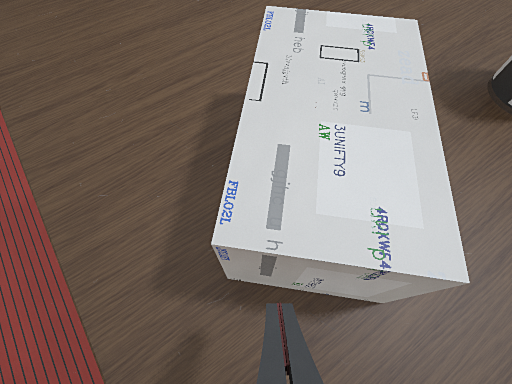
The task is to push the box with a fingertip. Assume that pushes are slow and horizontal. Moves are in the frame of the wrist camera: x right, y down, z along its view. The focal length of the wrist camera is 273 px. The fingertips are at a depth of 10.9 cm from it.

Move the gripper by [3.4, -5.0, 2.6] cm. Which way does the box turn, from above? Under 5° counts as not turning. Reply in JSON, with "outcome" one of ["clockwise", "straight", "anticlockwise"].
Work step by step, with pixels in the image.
The push goes from [278, 307] to [344, 184].
In the image, it goes mostly up.
The center of mass is at [322, 149]. Projected to the push's height, it's at [335, 115].
The push's line passes right of the center of mass.
Pushing up, right of the center of mass, turns it counterclockwise.
Answer: {"outcome": "anticlockwise"}
